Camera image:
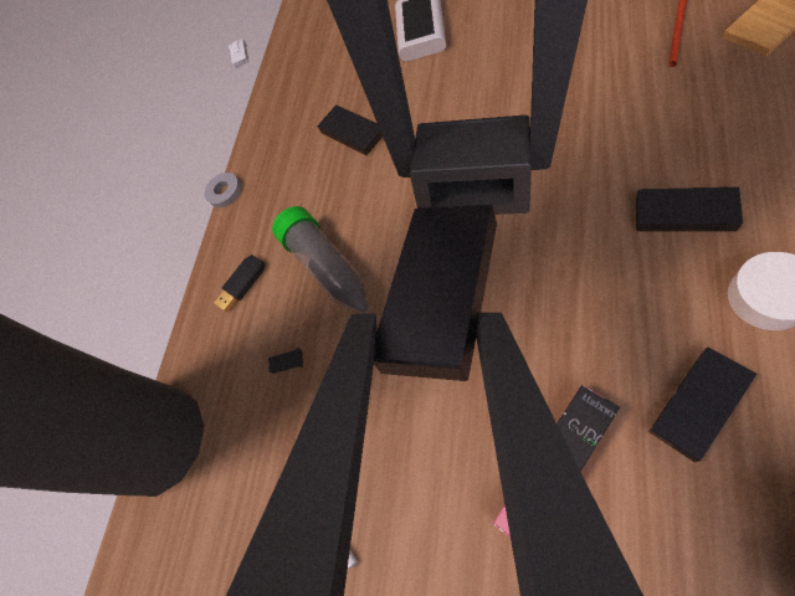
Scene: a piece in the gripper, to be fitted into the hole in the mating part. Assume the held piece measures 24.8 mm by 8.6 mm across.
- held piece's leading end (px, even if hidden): (455, 214)
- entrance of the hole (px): (470, 193)
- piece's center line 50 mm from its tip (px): (421, 356)
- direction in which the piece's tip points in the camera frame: [0.23, -0.83, 0.51]
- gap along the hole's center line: 10.7 mm
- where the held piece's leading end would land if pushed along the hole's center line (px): (457, 190)
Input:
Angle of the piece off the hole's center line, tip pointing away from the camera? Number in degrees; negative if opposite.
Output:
-1
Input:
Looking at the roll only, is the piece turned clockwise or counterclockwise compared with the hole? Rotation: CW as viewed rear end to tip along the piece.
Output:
counterclockwise
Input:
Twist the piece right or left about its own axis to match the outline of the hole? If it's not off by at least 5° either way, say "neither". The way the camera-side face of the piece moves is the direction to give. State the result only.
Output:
right
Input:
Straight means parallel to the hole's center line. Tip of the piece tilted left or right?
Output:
Right
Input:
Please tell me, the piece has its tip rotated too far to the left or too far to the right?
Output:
Too far to the right.
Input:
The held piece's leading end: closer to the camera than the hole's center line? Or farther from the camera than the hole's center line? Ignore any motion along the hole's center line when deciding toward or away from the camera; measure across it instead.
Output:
closer
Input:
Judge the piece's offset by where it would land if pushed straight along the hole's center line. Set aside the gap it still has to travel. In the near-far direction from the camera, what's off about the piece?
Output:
It's too near the camera.
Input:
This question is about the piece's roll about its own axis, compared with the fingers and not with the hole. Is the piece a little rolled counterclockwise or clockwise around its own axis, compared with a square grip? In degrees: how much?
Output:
counterclockwise, 16°
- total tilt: 7°
